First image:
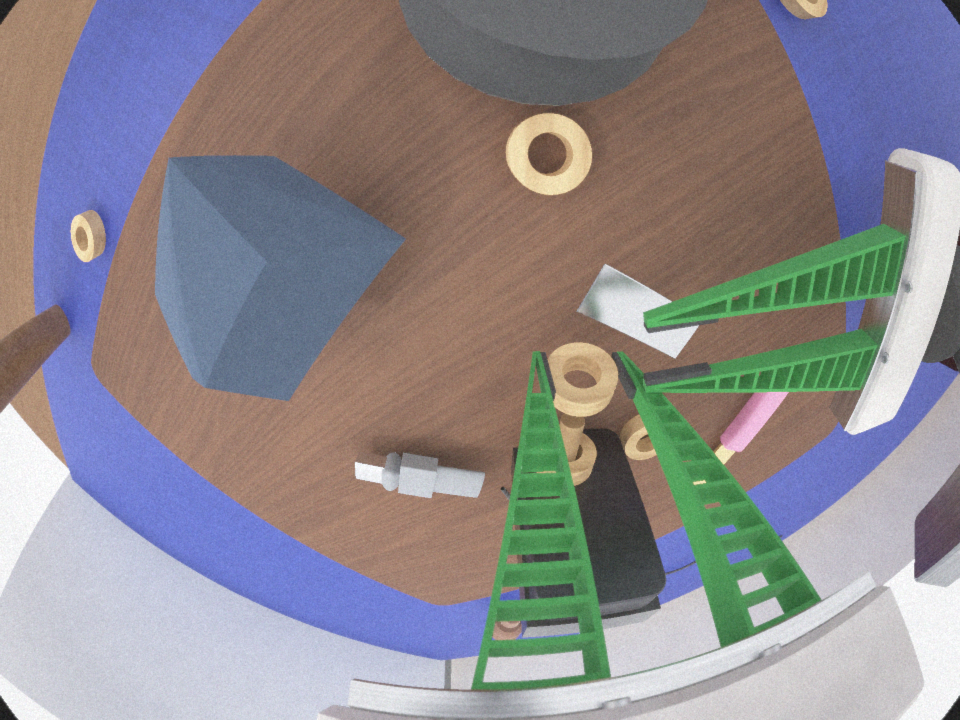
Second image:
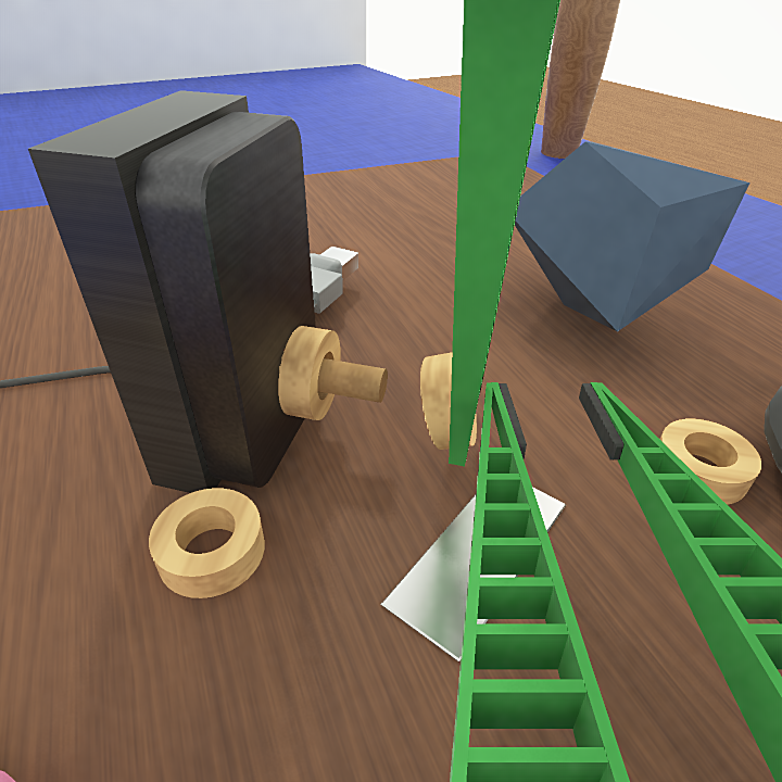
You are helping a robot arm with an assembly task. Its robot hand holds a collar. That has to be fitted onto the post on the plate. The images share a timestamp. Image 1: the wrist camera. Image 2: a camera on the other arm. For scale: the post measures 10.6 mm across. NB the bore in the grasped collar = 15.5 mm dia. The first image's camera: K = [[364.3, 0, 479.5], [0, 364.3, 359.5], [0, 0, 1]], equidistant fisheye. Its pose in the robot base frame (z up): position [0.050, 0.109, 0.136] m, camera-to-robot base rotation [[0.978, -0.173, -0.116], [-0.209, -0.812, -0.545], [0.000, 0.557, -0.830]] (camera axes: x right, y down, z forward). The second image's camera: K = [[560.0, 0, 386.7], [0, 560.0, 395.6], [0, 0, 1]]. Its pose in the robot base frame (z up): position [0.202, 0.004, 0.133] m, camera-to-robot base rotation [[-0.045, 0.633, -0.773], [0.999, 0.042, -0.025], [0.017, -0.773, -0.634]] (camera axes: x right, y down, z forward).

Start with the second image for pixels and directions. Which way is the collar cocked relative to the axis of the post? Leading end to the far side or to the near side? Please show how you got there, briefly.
If it were straight, the collar would be seen about 84° from end-on
It's seen about 76° from end-on
Its tail end leans 84 - 76 = 8° to the near side, so its leading end points to the far side
Final answer: Far side

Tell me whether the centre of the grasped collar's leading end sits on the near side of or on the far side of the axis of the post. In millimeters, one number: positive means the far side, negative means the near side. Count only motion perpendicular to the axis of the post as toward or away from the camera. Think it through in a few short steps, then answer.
The second image: leading end at (433, 403), post at (383, 385)
The first image: leading end at (578, 385), post at (573, 419)
Let g be the gap along the axis, d the offset away from the second image's camera, and s the offset downward in the second image
s ≈ 2.5 mm
In the second image it looks 16.1 mm out along the axis: 0.98 g + 0.2 d = 16.1
In the first image it looks -0.6 mm across the axis (right is positive): -0.94 d + 0.34 s = -0.6
Solving: g = 16.1 mm, d = 1.5 mm
Final answer: 1.5

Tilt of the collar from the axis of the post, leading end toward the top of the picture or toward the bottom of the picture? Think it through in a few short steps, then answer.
Leading end at (433, 403)
10 mm back along its center line: (465, 398)
If it were straight, that would be at (466, 408)
The difference has a component of 10.4 px toward the top of the picture
At about 3.31 px/mm, that's 10.4 / 3.31 = 3.1 mm
Its tail end leans asin(3.1 / 10) = 18° that way, so its leading end points toward the bottom of the picture
Final answer: Down
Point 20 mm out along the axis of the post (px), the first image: (580, 382)
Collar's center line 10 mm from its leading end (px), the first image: (582, 371)
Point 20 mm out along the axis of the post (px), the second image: (447, 397)
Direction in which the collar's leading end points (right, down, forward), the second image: [-0.94, 0.15, 0.31]
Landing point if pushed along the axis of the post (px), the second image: (382, 394)
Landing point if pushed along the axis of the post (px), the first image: (572, 415)
